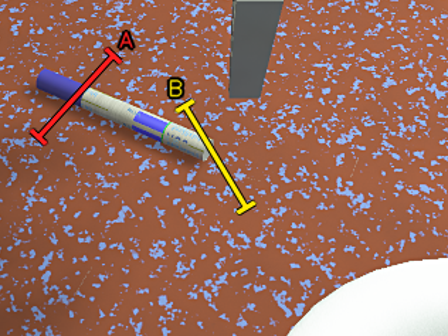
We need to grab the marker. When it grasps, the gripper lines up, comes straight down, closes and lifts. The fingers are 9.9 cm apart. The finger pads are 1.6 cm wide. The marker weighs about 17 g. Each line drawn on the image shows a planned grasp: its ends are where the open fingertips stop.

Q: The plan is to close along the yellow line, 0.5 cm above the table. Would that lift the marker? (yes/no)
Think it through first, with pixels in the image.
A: Open fingertips: (185, 106) and (246, 207)
Way in: clear.
The fingers overlap it by 1.1 cm from their tips.
They only catch its edge, so the first finger pushes it aside.
Answer: no
